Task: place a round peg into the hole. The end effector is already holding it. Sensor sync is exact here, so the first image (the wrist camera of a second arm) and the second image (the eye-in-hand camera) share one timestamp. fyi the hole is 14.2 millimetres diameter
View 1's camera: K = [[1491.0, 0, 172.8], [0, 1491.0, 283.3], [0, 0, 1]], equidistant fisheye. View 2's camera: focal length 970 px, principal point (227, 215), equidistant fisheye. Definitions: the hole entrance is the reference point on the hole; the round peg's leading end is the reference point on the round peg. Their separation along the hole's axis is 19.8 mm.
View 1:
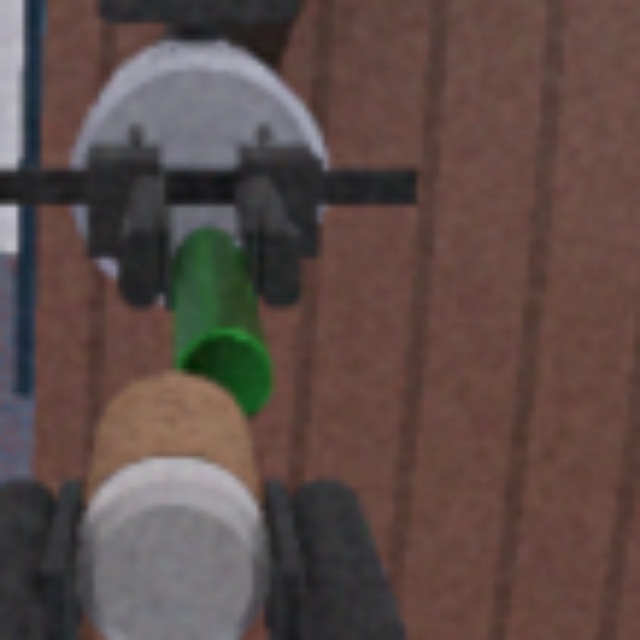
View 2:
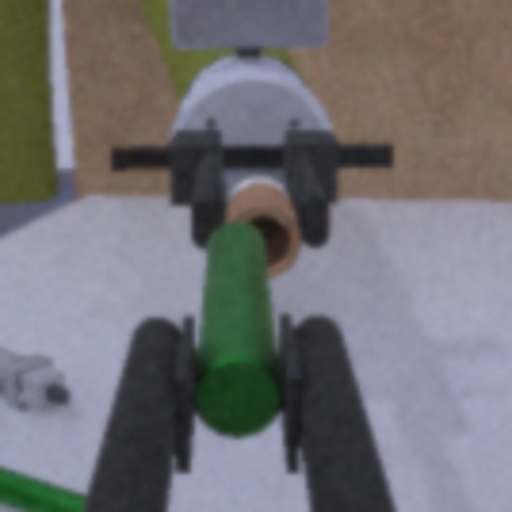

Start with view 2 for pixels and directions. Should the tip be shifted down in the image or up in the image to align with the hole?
Down
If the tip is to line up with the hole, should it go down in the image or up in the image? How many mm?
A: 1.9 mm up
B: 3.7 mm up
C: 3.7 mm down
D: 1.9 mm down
C
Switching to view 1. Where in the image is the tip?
(224, 379)
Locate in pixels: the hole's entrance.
(173, 449)
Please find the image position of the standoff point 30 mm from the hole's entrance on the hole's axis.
(173, 386)
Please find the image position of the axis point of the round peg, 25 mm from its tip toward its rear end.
(218, 337)
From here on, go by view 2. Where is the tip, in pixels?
(236, 248)
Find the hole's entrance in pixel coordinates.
(263, 243)
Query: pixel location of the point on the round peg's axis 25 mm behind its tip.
(236, 278)
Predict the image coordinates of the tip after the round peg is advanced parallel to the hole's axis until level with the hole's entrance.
(236, 229)
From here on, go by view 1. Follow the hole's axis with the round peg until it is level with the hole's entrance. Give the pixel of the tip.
(229, 419)
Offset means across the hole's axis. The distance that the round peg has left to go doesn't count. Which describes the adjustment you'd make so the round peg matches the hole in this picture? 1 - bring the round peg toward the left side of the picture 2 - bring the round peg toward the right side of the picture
1
